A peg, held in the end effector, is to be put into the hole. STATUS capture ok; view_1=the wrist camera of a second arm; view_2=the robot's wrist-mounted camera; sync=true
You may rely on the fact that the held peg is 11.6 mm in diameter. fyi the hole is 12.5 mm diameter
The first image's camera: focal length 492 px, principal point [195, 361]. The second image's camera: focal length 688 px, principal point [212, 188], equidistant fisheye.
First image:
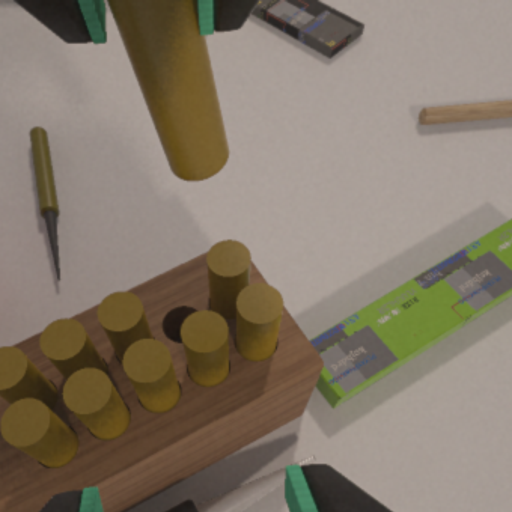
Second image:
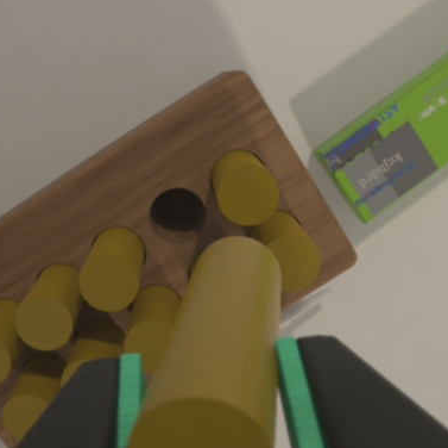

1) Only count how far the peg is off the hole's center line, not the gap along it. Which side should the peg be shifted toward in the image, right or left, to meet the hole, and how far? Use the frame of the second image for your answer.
Left, 8 mm

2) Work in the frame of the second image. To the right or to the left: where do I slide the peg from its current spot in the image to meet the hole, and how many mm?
To the left, 8 mm

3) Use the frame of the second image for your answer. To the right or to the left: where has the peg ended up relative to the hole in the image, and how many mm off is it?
To the right, 8 mm

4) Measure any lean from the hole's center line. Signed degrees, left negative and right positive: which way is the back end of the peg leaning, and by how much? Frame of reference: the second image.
-9°

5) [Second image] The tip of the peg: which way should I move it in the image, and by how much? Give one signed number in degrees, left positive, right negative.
9°

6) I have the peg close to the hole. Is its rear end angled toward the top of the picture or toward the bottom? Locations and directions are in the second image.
Bottom

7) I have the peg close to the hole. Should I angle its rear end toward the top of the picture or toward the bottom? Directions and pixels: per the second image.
Top

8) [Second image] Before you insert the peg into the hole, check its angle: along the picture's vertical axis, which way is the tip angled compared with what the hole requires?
Up

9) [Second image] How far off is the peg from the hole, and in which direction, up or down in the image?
4 mm up

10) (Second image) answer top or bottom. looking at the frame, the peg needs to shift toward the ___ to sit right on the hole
bottom
